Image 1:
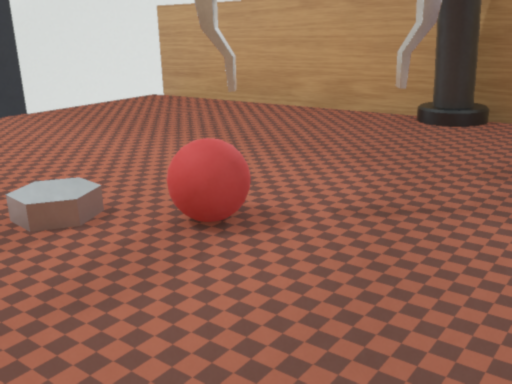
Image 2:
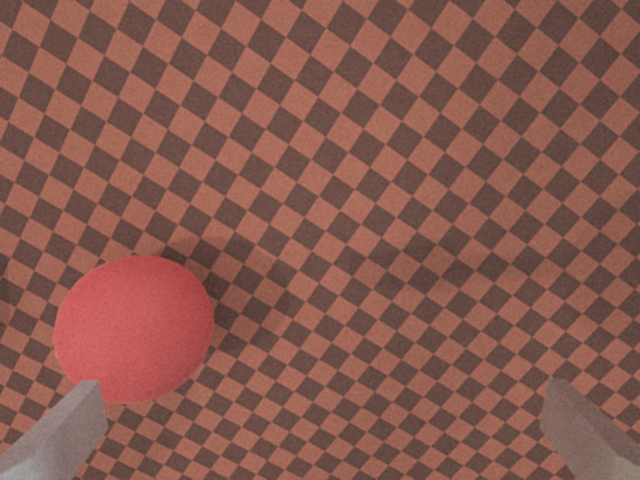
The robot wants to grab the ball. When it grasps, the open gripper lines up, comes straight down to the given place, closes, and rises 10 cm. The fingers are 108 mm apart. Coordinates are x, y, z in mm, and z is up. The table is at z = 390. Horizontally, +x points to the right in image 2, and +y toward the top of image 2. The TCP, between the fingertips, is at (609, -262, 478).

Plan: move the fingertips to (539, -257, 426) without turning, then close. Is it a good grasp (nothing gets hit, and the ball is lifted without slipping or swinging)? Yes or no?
Yes

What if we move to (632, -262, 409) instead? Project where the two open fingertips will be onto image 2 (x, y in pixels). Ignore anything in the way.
(248, 291) and (507, 289)

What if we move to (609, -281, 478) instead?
(115, 468) and (531, 467)

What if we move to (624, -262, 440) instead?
(206, 327) and (522, 325)

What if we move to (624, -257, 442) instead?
(206, 318) and (530, 317)

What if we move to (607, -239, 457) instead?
(124, 286) and (507, 285)
